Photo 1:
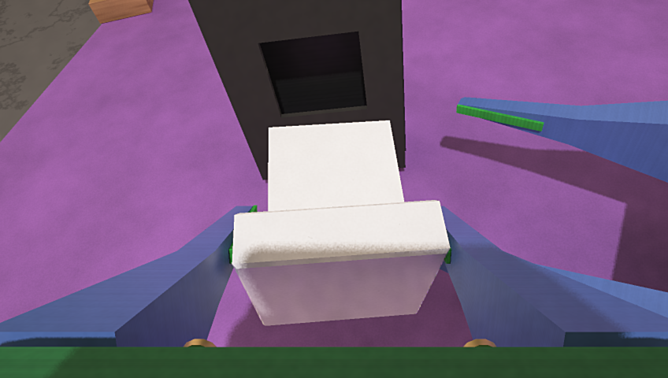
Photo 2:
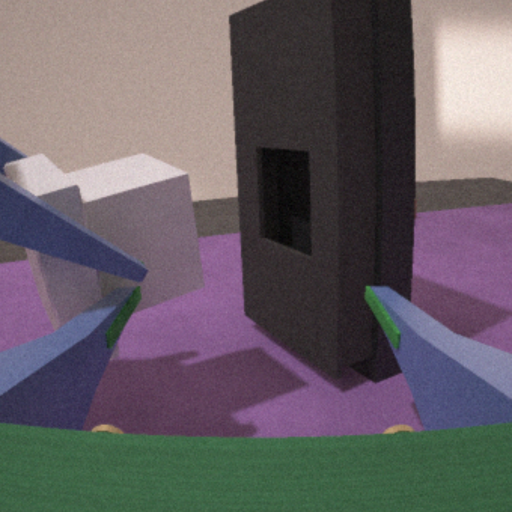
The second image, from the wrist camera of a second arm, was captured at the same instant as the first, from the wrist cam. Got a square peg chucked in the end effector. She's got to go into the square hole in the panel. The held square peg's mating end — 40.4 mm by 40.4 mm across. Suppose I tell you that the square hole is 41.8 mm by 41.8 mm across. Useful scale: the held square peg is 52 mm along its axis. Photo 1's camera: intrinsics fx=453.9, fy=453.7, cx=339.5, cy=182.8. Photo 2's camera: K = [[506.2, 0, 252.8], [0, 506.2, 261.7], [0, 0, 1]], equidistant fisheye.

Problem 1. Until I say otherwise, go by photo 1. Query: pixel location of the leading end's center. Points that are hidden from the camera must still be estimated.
(330, 159)
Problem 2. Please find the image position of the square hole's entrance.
(316, 78)
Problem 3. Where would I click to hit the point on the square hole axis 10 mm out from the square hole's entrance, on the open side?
(315, 93)
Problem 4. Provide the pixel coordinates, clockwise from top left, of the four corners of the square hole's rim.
(257, 43), (358, 31), (367, 109), (281, 117)
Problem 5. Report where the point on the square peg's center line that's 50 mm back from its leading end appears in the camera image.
(341, 289)
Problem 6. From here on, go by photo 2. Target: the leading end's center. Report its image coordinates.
(171, 216)
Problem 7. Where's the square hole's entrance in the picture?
(282, 199)
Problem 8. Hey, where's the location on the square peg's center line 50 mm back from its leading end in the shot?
(37, 259)
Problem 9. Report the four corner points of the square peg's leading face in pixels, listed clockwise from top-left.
(143, 153), (188, 173), (205, 286), (159, 249)
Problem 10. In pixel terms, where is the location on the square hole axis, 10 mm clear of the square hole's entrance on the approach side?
(260, 202)
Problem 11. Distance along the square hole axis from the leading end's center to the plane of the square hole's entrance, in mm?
49.9 mm
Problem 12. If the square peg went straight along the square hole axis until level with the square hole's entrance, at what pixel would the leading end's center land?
(291, 199)
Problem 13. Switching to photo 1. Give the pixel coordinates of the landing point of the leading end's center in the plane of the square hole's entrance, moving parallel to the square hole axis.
(331, 74)
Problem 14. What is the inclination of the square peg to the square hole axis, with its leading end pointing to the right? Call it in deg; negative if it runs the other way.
-5
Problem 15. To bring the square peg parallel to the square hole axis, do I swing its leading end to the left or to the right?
Right
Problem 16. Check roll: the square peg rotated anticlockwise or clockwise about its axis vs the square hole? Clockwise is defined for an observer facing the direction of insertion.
Clockwise
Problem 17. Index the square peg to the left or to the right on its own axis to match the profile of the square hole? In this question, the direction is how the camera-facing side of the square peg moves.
Left
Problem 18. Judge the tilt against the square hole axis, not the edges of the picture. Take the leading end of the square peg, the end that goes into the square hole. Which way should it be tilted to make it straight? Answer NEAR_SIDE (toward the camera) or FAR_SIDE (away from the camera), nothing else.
FAR_SIDE
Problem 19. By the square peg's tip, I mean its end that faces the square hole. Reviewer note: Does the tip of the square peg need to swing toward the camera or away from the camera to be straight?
The tip needs to swing 7° away from the camera.
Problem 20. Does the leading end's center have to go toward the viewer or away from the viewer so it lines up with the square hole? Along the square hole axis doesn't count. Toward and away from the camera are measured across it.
Away
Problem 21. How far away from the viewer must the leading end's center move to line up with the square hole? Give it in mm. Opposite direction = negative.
2.2
